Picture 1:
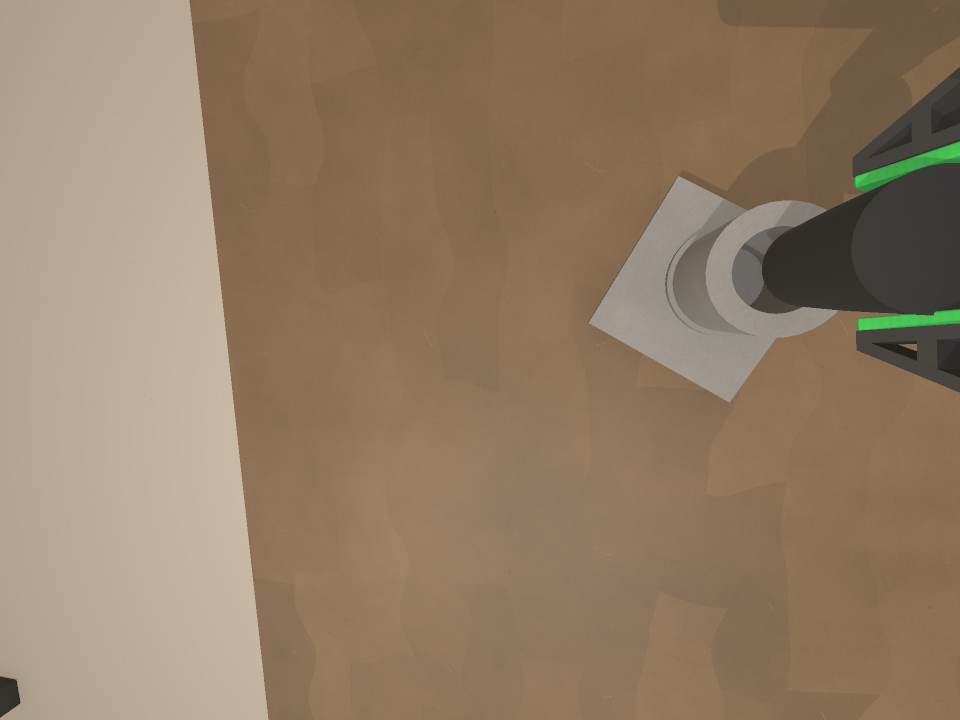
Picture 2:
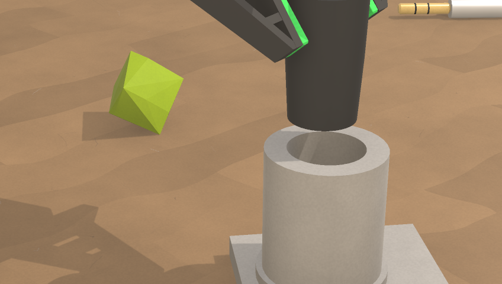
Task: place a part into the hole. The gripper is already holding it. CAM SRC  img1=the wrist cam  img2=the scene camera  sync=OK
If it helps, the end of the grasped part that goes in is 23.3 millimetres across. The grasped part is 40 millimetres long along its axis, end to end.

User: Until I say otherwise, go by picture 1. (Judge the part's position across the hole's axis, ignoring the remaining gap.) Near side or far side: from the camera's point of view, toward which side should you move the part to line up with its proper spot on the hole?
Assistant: Near side
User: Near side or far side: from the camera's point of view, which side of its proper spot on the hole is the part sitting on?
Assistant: Far side
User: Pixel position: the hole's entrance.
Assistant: x=779, y=270
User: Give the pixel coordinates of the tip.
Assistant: x=807, y=266
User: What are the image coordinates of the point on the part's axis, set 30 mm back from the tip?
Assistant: x=894, y=249
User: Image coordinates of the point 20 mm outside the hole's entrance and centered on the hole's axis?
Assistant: x=820, y=262
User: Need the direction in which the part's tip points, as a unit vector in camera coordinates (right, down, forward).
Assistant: [0.21, -0.11, 0.97]
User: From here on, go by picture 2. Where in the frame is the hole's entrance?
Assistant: x=326, y=147
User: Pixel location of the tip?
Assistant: x=322, y=117
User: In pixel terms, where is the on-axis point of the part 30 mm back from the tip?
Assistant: x=326, y=21
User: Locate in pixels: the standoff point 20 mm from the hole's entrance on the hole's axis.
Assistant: x=329, y=86
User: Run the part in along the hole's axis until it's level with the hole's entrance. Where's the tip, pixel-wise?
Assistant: x=320, y=145
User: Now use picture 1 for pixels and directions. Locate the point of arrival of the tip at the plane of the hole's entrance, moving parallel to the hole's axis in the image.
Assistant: x=788, y=269
